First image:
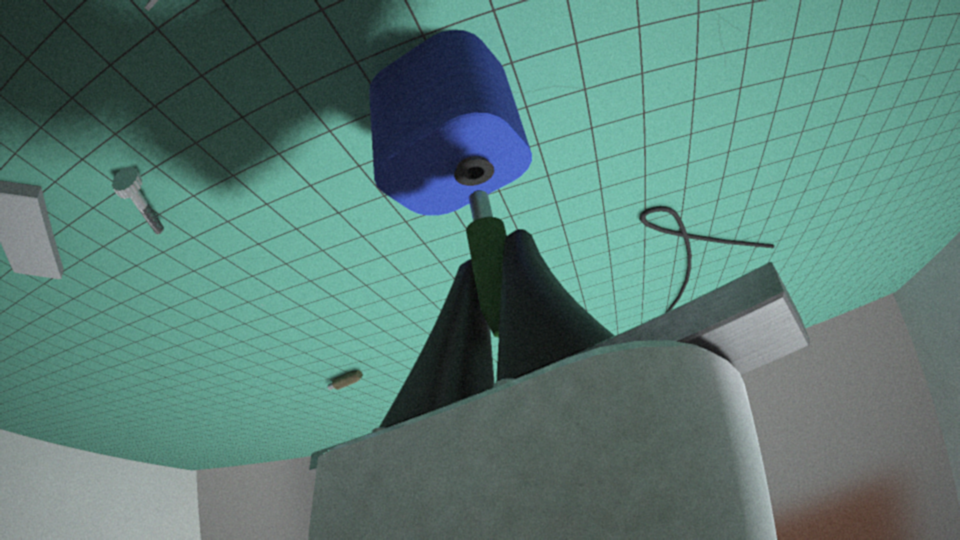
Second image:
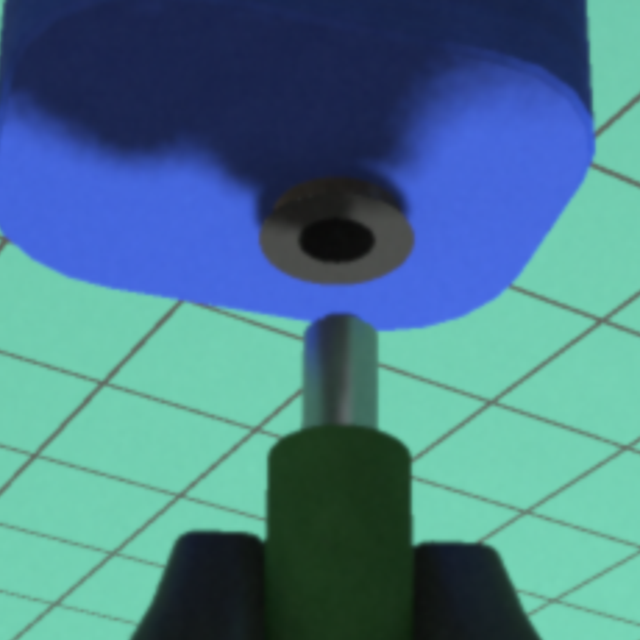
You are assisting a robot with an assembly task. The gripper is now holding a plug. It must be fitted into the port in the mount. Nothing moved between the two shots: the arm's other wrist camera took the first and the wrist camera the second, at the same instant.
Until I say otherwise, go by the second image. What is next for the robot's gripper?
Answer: Shift the plug 0.9 mm further from the camera. Then guide it straight in.
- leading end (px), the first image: [477, 194]
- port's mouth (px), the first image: [474, 173]
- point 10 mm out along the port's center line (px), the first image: [480, 201]
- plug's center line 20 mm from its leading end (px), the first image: [491, 257]
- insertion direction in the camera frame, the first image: [-0.17, -0.87, 0.46]
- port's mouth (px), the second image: [336, 240]
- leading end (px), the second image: [340, 327]
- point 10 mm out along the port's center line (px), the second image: [335, 354]
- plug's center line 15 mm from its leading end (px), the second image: [338, 511]
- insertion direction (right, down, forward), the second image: [0.02, -0.92, 0.40]
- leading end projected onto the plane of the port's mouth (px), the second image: [341, 233]
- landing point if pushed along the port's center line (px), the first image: [472, 171]
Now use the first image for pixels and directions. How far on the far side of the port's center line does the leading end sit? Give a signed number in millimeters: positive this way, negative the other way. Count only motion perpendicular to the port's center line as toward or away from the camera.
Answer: -1.0
